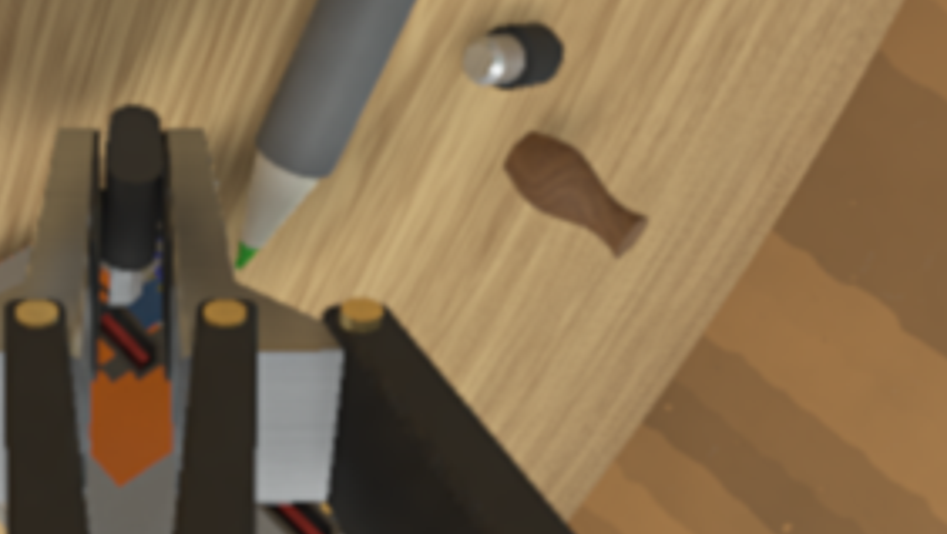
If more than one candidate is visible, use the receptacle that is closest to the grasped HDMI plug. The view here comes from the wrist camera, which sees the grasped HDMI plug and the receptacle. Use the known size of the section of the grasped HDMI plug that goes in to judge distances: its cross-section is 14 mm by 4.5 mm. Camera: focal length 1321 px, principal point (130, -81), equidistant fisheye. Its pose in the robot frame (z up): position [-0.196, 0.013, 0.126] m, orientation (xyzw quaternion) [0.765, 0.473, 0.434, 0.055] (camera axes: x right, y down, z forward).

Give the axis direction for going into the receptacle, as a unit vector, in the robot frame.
[0.97, -0.22, 0.00]
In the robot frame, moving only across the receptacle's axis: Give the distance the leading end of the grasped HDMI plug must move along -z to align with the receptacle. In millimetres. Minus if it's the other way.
3
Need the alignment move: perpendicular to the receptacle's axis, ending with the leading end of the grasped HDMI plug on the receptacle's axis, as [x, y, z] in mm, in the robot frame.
[0.4, 1.9, -2.7]
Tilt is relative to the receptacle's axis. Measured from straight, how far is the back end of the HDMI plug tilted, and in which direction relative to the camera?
3°, away from the camera
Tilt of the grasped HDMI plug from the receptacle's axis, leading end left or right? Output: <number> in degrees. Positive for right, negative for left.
-3
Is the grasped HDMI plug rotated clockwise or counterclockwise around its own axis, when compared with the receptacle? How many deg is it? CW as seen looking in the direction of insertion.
clockwise, 38 degrees
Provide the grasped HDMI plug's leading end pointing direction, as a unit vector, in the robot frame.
[0.96, -0.29, 0.00]
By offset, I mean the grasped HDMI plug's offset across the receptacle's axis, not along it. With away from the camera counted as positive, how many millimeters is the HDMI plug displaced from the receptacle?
-3 mm
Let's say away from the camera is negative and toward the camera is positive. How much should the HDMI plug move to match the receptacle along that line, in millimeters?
-3 mm
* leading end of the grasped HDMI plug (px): (125, 268)
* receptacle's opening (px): (124, 335)
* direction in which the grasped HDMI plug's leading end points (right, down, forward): [-0.05, 0.81, 0.59]
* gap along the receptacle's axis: 23 mm
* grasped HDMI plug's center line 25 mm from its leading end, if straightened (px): (124, 160)
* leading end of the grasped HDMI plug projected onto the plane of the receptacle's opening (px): (125, 351)
